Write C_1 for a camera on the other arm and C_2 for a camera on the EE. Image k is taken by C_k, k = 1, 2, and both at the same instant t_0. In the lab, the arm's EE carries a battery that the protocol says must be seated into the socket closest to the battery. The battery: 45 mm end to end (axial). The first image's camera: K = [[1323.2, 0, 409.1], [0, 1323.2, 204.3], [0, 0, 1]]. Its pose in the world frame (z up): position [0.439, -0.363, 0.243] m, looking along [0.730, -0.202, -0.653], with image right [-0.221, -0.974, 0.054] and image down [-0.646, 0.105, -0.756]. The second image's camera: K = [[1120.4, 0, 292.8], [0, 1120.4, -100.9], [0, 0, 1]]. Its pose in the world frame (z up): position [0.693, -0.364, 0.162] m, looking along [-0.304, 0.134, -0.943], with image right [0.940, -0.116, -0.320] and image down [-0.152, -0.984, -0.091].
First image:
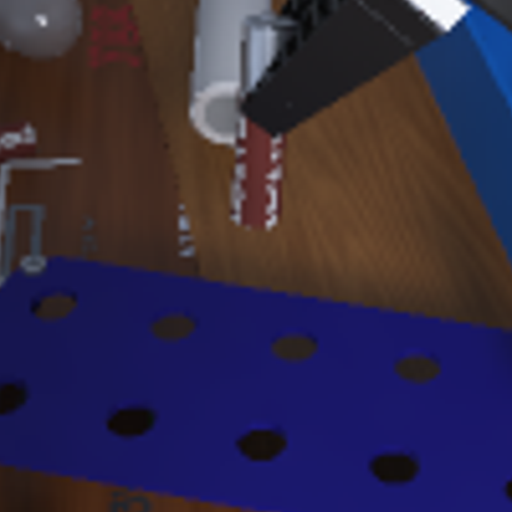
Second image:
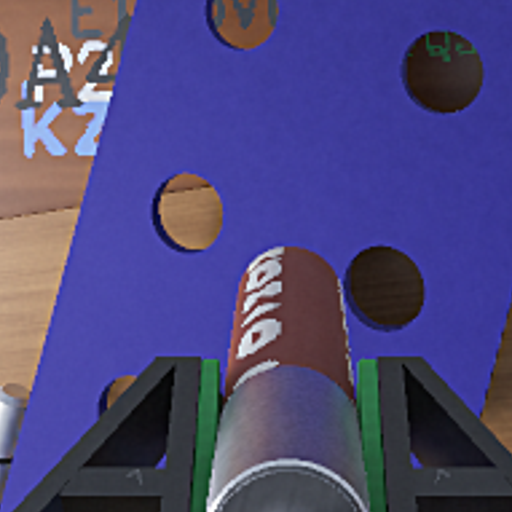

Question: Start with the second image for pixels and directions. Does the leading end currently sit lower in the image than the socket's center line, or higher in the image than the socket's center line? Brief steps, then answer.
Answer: Leading end at (290, 297), socket at (383, 288)
Gap along the axis ≈ 39.3 mm
Pushed straight in, it lands at (385, 225)
Its miss has a component of 63.2 px toward the top of the picture
Scale that way ≈ 7.73 px/mm
Offset = 63.2 / 7.73 = 8.2 mm
So: higher
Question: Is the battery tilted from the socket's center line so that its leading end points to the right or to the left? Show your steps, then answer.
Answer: Leading end at (290, 297)
30 mm back along its center line: (288, 440)
If it were straight, that would be at (160, 395)
The difference has a component of 120.8 px to the right
At about 12.65 px/mm, that's 120.8 / 12.65 = 9.5 mm
Its back end leans asin(9.5 / 30) = 18° that way, so its leading end points to the left
So: left
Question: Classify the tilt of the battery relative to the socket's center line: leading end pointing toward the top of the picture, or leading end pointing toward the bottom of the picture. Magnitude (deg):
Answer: 5° up
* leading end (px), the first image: (255, 219)
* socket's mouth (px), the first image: (294, 344)
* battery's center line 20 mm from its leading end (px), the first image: (261, 131)
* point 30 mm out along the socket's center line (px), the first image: (293, 250)
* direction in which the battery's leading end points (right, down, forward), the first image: [-0.11, 0.92, 0.37]
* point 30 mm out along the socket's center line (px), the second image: (315, 354)
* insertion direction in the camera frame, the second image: [0.32, 0.09, 0.94]
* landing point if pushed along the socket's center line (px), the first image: (259, 344)
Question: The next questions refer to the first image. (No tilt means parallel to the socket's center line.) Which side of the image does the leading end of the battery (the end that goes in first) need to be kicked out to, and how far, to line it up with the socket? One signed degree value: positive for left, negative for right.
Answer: -5°
